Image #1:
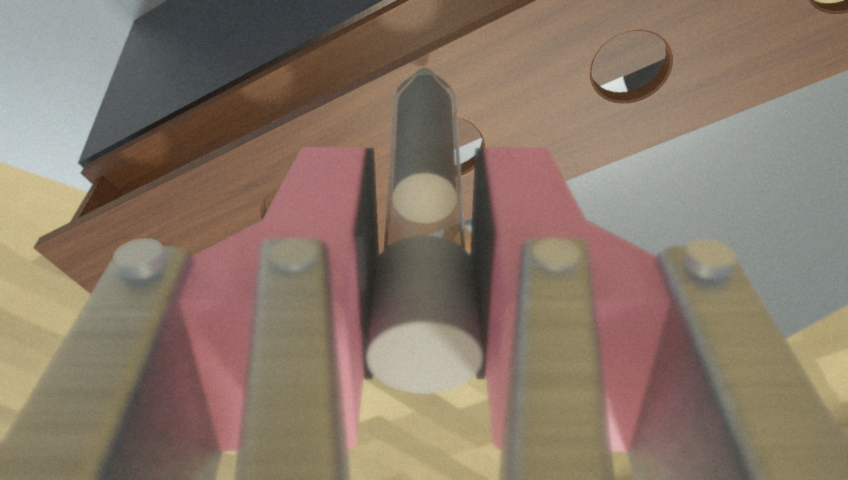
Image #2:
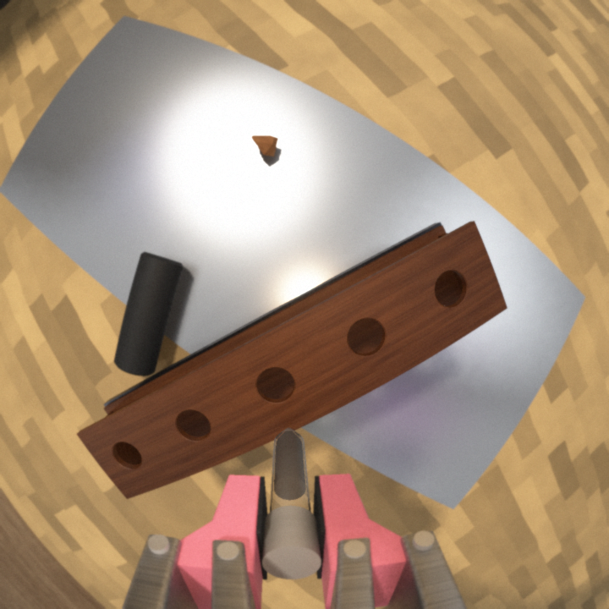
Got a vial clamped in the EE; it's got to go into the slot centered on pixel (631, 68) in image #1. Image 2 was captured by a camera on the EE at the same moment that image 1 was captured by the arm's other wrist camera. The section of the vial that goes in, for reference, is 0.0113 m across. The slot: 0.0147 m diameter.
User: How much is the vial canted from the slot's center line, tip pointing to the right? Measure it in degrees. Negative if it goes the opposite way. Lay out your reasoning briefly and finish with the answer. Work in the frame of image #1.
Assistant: Tip at (424, 74)
50 mm back along its center line: (424, 259)
If it were straight, that would be at (420, 257)
The difference has a component of 3.2 px to the right
At about 7.24 px/mm, that's 3.2 / 7.24 = 0.4 mm
Its tail end leans asin(0.4 / 50) = 0° that way
Answer: 0

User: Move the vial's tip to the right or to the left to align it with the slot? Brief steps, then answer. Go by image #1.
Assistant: Tip at (424, 74), slot at (631, 68)
Gap along the axis ≈ 2.4 mm
Pushed straight in, it lands at (424, 67)
Its miss has a component of 202.3 px to the left
Scale that way ≈ 5.34 px/mm
Offset = 202.3 / 5.34 = 37.9 mm
Answer: Right

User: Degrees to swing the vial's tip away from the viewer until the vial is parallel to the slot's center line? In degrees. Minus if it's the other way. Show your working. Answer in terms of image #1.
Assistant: Tip at (424, 74)
50 mm back along its center line: (424, 259)
If it were straight, that would be at (420, 257)
The difference has a component of 3.0 px away from the viewer
At about 5.53 px/mm, that's 3.0 / 5.53 = 0.5 mm
Its tail end leans asin(0.5 / 50) = 1° that way, so its tip points toward the viewer
Answer: +1
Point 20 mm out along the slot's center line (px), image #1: (655, 125)
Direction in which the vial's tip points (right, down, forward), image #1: [0.00, -0.68, 0.74]
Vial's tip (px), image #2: (288, 430)
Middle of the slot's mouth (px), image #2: (193, 426)
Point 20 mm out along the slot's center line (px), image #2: (180, 452)
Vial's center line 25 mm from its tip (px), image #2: (289, 466)
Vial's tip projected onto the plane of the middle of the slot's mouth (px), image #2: (288, 427)

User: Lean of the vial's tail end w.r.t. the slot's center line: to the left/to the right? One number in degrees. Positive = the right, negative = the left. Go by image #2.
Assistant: -1
